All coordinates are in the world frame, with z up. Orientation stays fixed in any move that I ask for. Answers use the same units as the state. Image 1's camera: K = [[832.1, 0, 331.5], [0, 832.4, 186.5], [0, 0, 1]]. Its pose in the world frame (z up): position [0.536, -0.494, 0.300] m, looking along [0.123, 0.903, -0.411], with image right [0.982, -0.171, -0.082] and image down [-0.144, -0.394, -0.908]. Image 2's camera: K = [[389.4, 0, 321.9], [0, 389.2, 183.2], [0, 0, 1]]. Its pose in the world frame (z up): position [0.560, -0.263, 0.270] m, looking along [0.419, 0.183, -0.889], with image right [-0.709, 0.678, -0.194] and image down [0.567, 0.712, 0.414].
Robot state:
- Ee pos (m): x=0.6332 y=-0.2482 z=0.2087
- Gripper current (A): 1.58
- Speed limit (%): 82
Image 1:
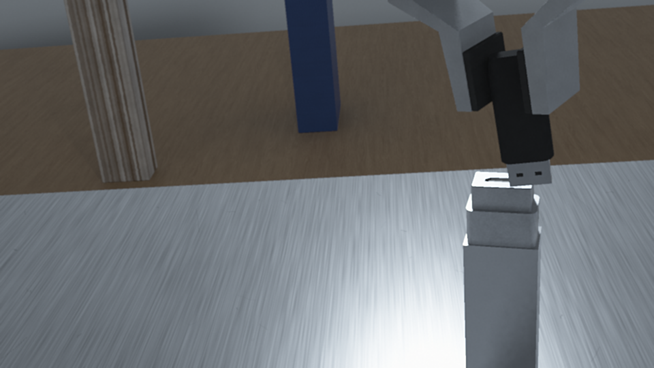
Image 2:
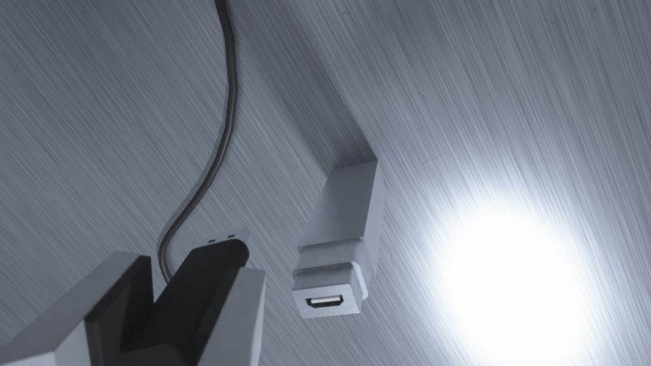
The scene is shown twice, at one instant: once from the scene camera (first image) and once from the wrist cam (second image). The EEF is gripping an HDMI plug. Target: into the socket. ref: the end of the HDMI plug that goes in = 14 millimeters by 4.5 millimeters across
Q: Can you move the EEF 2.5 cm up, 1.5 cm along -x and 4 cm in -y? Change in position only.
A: x=-0.0150 y=-0.0400 z=0.0250

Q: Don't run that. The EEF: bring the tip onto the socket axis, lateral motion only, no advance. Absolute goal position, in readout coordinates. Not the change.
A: x=0.6397 y=-0.2040 z=0.2087
